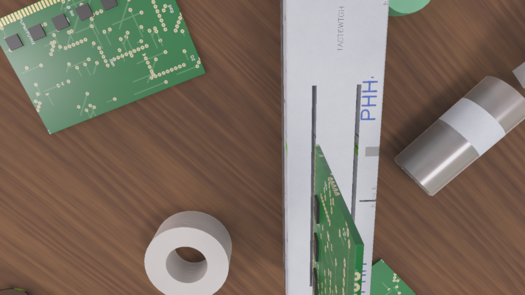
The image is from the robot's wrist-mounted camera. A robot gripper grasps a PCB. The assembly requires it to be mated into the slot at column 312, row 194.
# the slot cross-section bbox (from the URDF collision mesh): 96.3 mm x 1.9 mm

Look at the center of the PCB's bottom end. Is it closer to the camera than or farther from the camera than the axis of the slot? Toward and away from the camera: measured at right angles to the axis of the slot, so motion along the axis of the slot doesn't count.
Farther
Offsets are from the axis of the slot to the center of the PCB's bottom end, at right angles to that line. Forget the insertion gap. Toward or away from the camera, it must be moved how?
Toward the camera
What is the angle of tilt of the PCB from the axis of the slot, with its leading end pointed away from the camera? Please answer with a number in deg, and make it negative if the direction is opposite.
-1
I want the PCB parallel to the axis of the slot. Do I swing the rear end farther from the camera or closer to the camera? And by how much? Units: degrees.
1 degree closer
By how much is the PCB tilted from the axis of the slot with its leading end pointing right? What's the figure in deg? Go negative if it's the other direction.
1
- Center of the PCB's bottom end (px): [314, 264]
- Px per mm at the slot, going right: 2.3
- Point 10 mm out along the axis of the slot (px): [315, 203]
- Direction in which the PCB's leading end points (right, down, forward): [0.02, -0.29, 0.96]
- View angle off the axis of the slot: 24 degrees
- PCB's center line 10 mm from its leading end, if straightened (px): [318, 281]
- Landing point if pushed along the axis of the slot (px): [306, 227]
